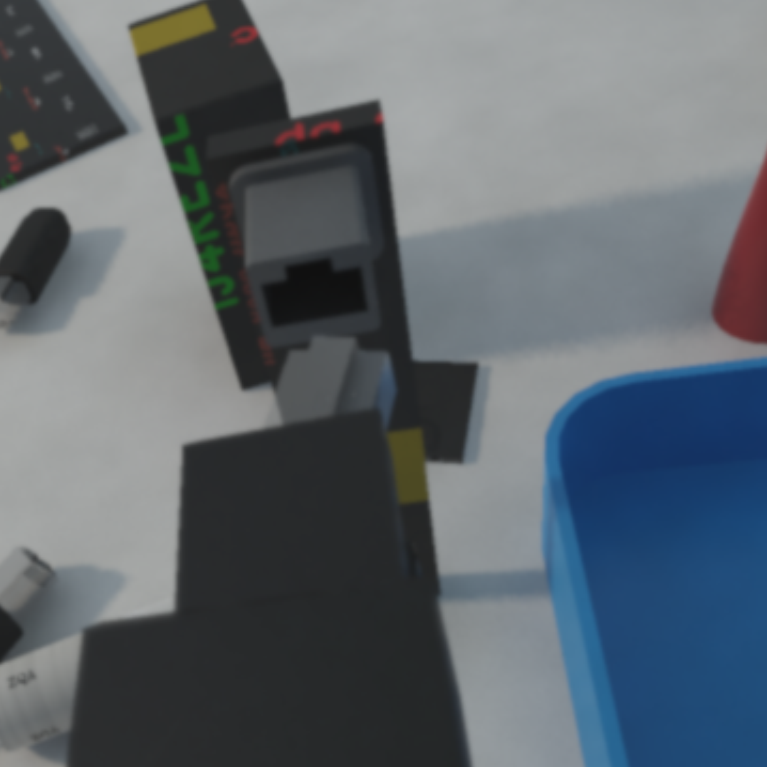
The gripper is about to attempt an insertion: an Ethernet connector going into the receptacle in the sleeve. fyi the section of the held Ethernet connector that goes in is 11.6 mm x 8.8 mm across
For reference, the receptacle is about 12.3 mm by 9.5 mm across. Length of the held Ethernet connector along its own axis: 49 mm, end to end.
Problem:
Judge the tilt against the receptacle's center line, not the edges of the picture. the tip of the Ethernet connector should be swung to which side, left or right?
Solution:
left

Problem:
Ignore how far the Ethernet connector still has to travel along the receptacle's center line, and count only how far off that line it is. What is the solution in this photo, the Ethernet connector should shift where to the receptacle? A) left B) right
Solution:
A

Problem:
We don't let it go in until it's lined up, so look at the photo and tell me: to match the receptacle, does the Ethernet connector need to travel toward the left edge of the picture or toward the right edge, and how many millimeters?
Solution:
Toward the left edge, 2.6 mm

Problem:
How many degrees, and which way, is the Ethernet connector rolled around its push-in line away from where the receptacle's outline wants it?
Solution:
3° counterclockwise.

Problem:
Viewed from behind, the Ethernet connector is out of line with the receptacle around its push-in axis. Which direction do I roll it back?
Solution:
Clockwise

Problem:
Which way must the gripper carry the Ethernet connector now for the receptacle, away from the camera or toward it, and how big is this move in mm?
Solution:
Toward the camera, 1.8 mm.

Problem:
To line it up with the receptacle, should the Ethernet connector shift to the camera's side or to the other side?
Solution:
the camera's side
